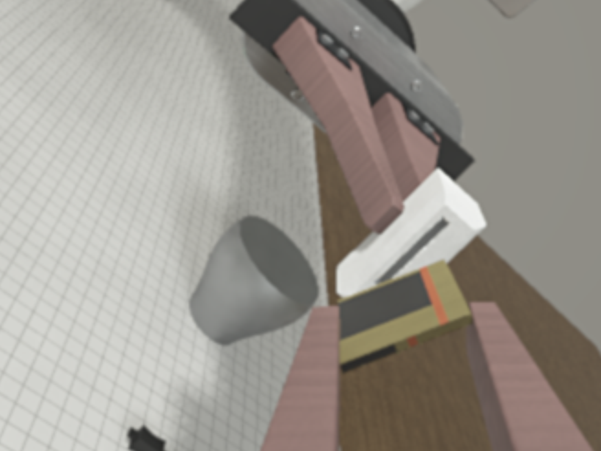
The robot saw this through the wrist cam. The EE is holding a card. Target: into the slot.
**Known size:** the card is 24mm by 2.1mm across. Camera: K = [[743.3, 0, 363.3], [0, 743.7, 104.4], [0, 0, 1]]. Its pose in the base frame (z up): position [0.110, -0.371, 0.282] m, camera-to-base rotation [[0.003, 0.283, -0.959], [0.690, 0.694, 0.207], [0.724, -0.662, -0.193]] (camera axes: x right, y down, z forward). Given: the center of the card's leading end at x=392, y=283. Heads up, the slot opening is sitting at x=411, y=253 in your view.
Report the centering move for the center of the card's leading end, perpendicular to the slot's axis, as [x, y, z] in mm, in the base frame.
[0.0, 8.8, 0.3]
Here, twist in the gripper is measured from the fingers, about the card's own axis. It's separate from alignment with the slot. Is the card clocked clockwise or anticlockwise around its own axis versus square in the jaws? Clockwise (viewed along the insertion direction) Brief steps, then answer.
Across its leading end, its midline runs from x=340, y=303 to x=445, y=262
Square in the fingers, that would run from x=336, y=285 to x=449, y=281
So it's rolled about 20° anticlockwise
Answer: anticlockwise
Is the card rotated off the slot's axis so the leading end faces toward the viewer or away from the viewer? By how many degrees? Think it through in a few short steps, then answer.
Leading end at x=392, y=283
30 mm back along its center line: x=405, y=338
If it were straight, that would be at x=403, y=369
The difference has a component of 28.3 px toward the viewer
At about 5.06 px/mm, that's 28.3 / 5.06 = 5.6 mm
Its back end leans asin(5.6 / 30) = 11° that way, so its leading end points away from the viewer
Answer: 11° away
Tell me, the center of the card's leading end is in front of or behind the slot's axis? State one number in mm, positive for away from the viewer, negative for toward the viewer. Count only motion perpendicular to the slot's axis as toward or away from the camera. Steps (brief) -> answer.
Leading end at x=392, y=283, slot at x=411, y=253
Gap along the axis ≈ 25.8 mm
Pushed straight in, it lands at x=386, y=231
Its miss has a component of 26.0 px toward the viewer
Scale that way ≈ 3.7 px/mm
Offset = 26.0 / 3.7 = 7.0 mm
Answer: -7.0
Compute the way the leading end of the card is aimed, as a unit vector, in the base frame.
[-0.98, 0.13, -0.17]
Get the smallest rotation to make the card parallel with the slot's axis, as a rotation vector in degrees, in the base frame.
[0, 8, 7]
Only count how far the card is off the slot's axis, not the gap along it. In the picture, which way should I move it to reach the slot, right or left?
right
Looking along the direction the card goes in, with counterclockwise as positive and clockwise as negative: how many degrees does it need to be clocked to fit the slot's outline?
26°
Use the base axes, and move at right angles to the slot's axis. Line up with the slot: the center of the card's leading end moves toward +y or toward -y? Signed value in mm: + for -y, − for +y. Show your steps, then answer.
Move to the right ≈ 5.3 mm, along [-0.02, 0.57, 0.82]
Move away from the viewer ≈ 7.0 mm, along [0.01, 0.82, -0.57]
y: 5.3 × 0.57 + 7.0 × 0.82 = 8.8 mm
Answer: -8.8
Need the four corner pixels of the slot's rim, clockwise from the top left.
x=374, y=283, x=442, y=217, x=449, y=223, x=381, y=289
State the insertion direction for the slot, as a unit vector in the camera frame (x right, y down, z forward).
[-0.02, -0.27, 0.96]
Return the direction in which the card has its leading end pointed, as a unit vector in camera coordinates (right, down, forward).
[-0.03, -0.08, 1.00]
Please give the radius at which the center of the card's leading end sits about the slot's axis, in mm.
8.8
